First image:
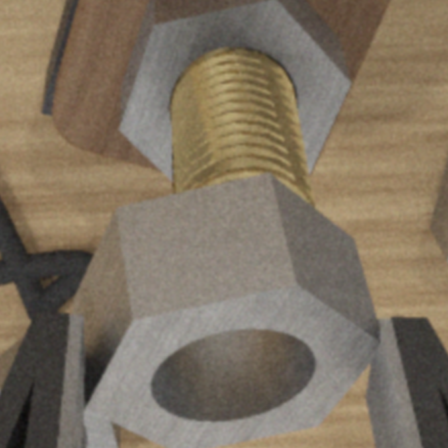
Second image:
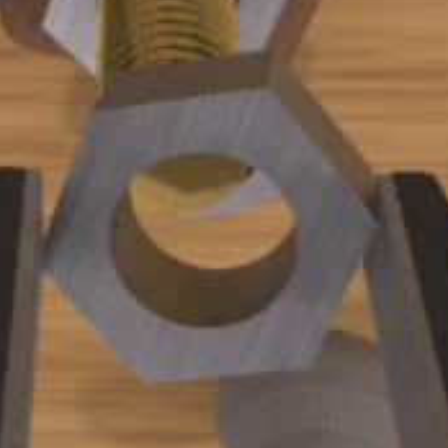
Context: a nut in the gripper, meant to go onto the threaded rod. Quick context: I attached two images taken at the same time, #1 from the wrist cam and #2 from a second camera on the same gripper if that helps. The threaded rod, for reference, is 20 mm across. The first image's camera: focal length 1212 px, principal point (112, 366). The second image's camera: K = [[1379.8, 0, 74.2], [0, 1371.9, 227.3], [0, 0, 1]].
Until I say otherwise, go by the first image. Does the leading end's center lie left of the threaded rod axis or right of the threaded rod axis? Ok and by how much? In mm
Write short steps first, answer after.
Leading end at (211, 268), threaded rod at (245, 237)
Gap along the axis ≈ 7.3 mm
Pushed straight on, it lands at (209, 237)
Its miss has a component of 36.1 px left
Scale that way ≈ 7.52 px/mm
Offset = 36.1 / 7.52 = 4.8 mm
Final answer: Left, 4.8 mm

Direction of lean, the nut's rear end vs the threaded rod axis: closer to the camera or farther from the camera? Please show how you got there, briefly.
If it were straight, the nut would be seen about 34° from end-on
It's seen about 53° from end-on
Its rear end leans 53 - 34 = 19° farther from the camera, so its leading end points closer to the camera
Final answer: Farther
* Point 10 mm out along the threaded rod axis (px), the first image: (249, 280)
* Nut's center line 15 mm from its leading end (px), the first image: (230, 364)
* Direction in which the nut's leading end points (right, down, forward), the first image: [-0.11, -0.83, 0.55]
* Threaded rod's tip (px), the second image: (172, 154)
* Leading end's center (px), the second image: (214, 189)
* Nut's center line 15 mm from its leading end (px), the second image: (203, 235)
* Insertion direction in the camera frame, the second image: [0.03, -0.62, 0.78]
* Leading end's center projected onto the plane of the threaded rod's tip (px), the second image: (212, 154)
